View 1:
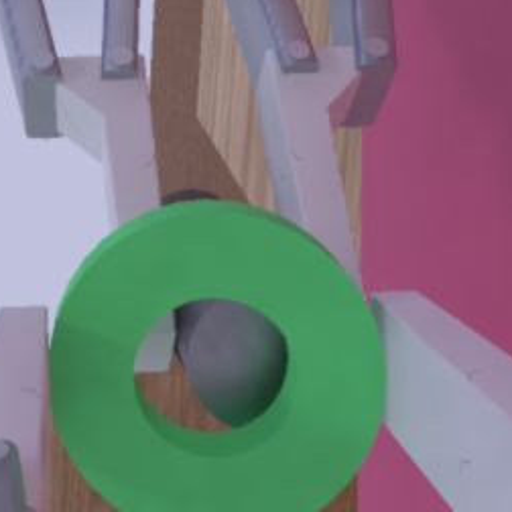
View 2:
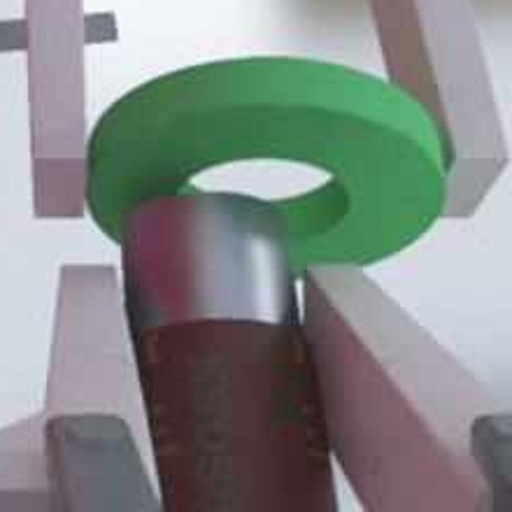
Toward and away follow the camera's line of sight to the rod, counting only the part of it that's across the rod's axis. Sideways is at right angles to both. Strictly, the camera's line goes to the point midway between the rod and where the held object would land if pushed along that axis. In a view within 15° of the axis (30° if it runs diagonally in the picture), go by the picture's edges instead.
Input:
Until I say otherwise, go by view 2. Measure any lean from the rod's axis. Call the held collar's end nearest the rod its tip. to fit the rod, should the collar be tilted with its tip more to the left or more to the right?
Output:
right
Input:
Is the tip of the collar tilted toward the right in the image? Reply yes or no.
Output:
no
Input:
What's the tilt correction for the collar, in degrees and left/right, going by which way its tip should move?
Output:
3° right
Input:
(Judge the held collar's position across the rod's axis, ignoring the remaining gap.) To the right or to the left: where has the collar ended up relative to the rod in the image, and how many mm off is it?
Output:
To the right, 8 mm
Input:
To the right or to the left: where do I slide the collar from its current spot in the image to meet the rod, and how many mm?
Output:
To the left, 8 mm
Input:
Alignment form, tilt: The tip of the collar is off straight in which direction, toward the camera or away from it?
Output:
The tip is off straight by 4° toward the camera.
